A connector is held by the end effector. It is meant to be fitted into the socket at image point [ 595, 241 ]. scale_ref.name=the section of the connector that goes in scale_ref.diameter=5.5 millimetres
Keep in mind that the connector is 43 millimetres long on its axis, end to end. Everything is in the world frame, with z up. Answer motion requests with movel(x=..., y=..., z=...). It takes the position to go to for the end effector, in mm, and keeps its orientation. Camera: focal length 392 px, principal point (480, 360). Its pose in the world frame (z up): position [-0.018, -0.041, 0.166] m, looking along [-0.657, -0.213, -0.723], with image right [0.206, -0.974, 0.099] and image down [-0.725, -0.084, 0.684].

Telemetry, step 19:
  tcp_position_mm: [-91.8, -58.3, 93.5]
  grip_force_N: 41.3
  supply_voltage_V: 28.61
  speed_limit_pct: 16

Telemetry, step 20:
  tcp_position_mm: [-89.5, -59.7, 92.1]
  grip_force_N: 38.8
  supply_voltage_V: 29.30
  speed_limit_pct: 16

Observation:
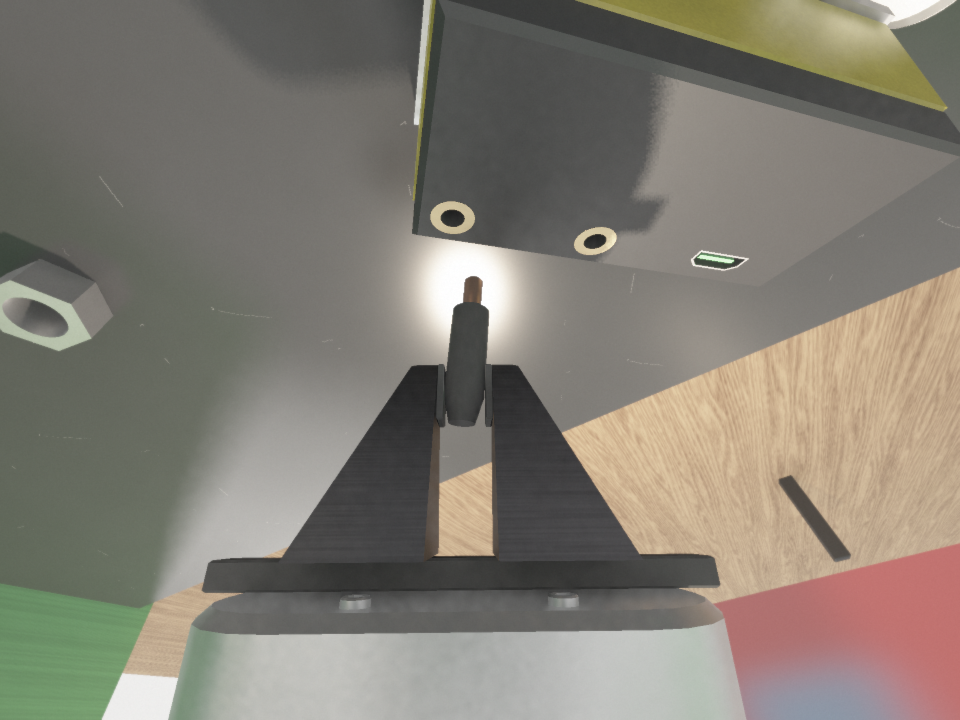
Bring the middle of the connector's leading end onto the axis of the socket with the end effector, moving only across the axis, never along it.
movel(x=-70.5, y=-87.8, z=100.4)

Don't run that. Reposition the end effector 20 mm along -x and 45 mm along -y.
movel(x=-109.5, y=-104.7, z=92.1)
